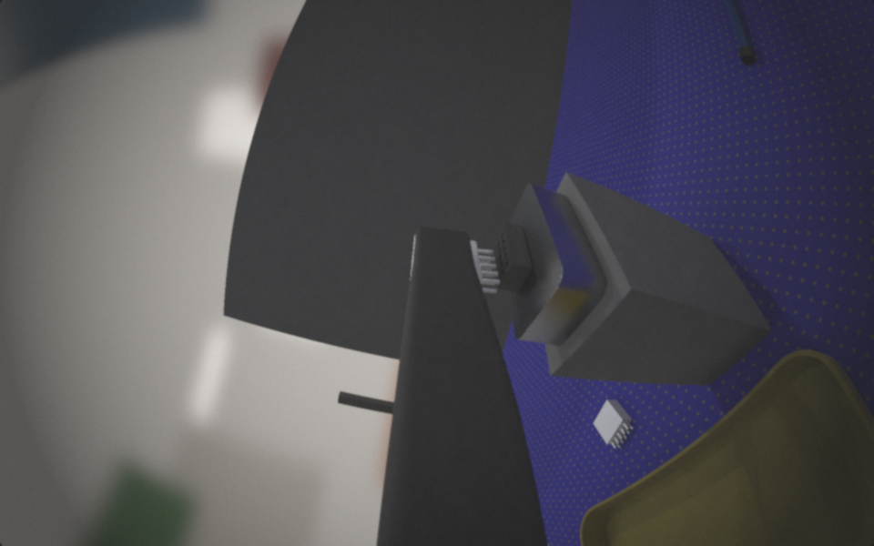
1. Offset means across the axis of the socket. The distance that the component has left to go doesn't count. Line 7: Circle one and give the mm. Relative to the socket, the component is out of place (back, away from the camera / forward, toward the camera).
Forward, toward the camera, 2.3 mm
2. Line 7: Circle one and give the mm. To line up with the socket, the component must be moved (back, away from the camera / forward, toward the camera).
Back, away from the camera, 2.3 mm
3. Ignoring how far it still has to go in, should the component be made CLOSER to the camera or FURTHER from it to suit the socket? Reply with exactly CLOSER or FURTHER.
FURTHER
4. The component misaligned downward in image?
Yes
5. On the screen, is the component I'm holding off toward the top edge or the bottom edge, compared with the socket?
bottom
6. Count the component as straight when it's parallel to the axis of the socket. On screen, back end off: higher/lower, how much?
Lower, 7°
